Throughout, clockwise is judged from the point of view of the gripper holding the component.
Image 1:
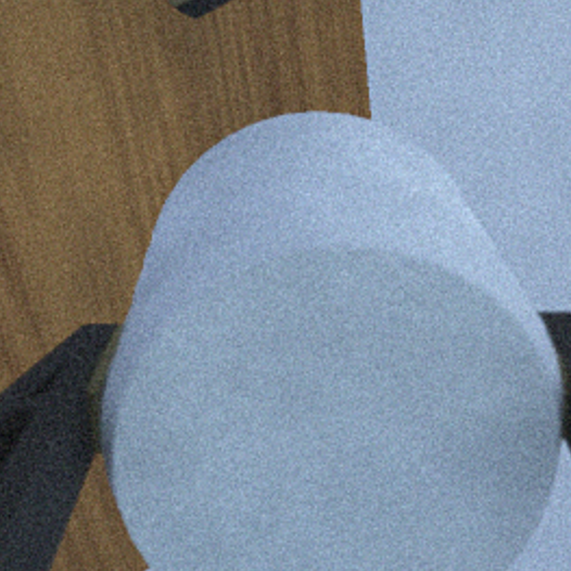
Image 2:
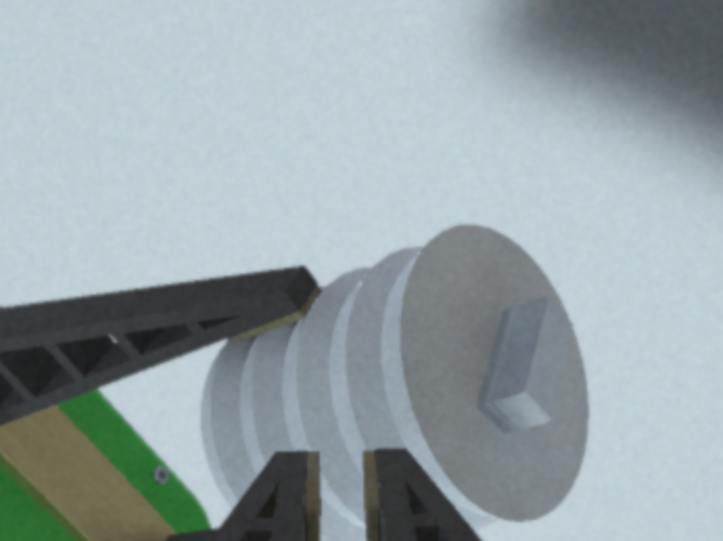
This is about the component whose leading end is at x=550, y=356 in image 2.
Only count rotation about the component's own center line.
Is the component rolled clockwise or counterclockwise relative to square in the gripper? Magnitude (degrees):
Clockwise, 11°
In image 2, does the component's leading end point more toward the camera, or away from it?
Toward
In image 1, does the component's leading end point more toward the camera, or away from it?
Away
